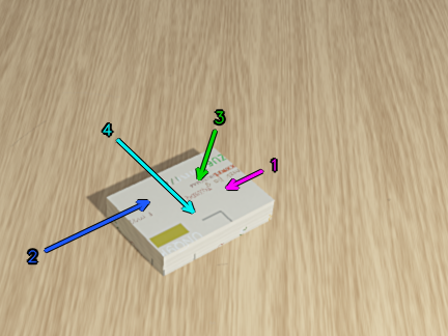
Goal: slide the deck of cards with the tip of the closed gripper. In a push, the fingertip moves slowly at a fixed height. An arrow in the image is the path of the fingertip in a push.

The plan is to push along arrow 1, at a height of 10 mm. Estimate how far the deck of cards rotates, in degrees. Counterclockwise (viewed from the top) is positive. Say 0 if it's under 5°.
0
